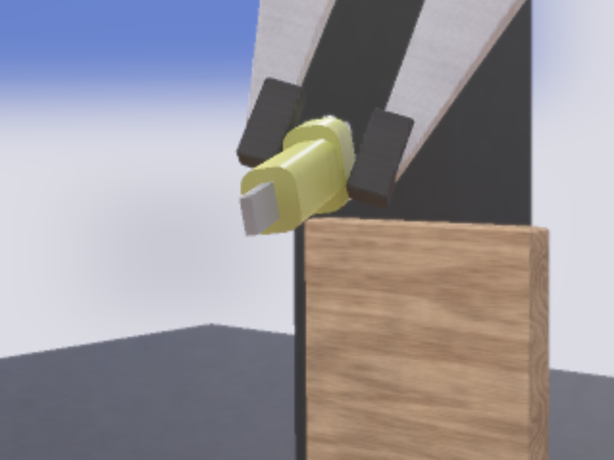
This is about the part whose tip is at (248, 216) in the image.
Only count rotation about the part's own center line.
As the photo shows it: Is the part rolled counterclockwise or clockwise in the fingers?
Counterclockwise
